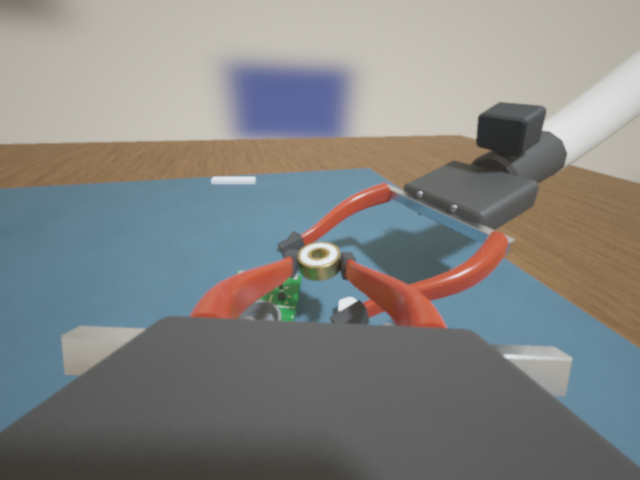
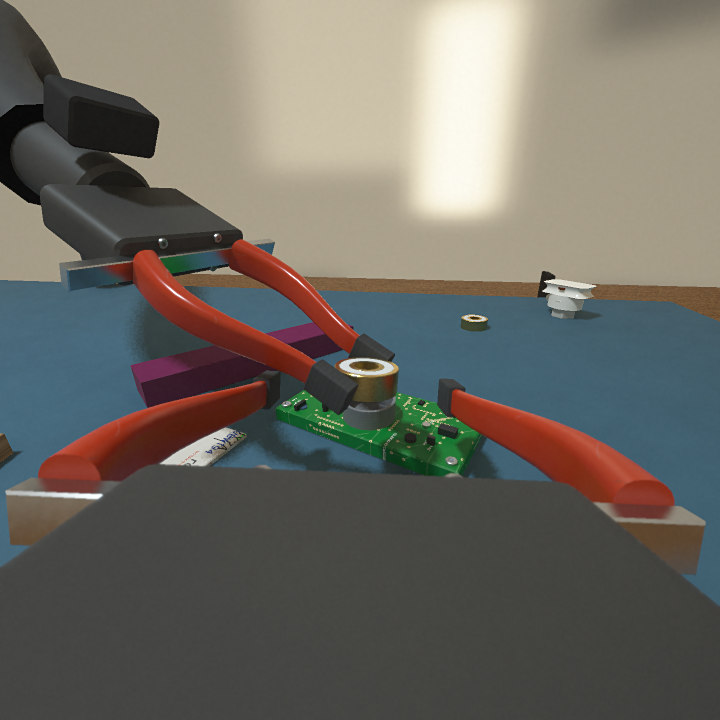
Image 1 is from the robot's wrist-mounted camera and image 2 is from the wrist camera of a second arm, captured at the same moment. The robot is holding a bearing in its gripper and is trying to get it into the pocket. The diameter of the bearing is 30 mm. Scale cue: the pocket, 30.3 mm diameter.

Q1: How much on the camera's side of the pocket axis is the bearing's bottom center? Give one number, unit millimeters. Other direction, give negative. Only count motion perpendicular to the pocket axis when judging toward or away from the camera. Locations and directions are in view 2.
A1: 48

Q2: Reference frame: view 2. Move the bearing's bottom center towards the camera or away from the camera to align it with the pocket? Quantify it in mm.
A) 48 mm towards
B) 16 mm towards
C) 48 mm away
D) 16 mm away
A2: C

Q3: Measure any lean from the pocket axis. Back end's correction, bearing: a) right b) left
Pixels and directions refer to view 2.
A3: b

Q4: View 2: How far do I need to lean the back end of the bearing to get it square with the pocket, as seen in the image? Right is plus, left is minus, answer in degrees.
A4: -3°

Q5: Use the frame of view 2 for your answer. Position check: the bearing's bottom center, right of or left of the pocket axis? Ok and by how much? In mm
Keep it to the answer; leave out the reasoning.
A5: 2 mm left

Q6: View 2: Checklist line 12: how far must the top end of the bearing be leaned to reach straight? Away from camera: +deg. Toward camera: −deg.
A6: -7°

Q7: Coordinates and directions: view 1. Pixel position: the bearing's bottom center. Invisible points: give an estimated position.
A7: (320, 266)

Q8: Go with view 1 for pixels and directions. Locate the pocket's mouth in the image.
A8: (257, 317)

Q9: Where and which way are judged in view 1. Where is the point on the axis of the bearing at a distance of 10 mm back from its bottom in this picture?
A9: (318, 255)

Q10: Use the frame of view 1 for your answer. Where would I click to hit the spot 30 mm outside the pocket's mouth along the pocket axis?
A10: (253, 285)

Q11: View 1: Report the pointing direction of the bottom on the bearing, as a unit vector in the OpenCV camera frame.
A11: [0.09, 0.84, 0.54]

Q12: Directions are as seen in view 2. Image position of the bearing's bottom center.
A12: (365, 389)

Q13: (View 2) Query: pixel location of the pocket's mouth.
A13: (368, 398)

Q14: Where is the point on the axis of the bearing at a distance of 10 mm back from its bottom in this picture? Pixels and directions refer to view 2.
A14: (366, 369)

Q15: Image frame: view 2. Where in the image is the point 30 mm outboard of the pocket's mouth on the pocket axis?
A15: (369, 354)

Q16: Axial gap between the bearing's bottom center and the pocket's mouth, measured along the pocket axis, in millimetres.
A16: 32 mm

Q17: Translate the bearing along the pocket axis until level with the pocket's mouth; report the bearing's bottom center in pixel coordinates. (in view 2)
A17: (365, 444)

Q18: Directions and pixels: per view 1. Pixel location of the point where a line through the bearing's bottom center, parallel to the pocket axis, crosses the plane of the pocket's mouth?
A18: (318, 299)
